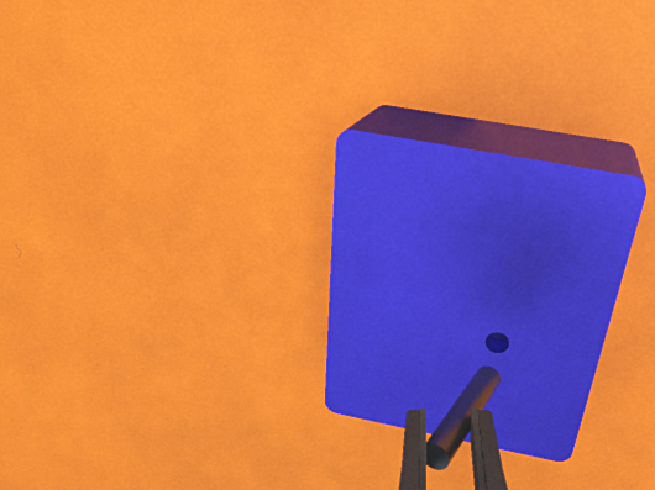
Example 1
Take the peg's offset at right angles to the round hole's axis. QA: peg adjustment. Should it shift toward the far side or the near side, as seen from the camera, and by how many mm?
Far side, 3 mm
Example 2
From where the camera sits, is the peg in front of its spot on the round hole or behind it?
in front
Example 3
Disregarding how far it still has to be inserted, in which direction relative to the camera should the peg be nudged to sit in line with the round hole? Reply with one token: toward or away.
away
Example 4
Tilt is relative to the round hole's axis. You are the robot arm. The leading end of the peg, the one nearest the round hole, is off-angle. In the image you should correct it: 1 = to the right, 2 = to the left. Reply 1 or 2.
2
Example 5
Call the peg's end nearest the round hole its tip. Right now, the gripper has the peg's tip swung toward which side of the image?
Right
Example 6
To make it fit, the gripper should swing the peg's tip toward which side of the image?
Left
